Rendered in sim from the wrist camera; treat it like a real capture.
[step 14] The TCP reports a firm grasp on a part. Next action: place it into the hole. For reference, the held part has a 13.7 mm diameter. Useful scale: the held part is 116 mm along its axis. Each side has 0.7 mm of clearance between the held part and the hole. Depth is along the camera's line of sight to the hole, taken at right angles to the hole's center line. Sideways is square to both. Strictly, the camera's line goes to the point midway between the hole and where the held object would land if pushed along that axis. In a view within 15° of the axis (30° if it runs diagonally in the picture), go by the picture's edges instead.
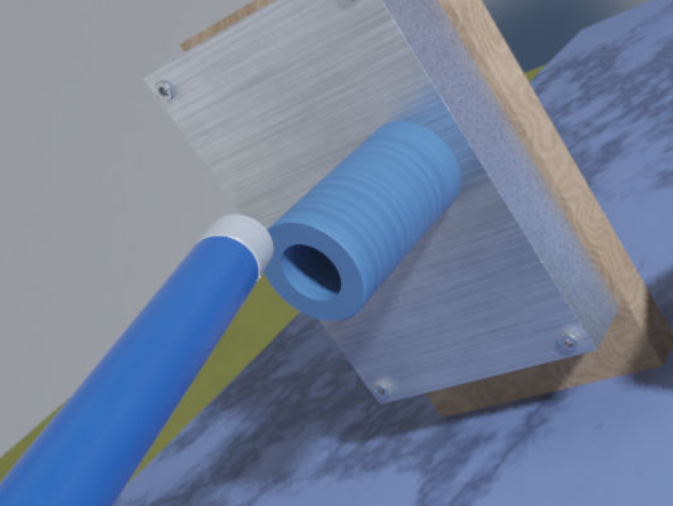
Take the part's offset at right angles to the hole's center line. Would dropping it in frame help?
Yes
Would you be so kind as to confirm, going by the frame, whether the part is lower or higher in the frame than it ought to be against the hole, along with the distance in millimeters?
Higher, 14.6 mm
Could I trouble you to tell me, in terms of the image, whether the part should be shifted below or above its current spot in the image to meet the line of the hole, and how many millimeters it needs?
Below, 14.6 mm
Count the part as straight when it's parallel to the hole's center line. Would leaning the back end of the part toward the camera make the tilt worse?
Yes
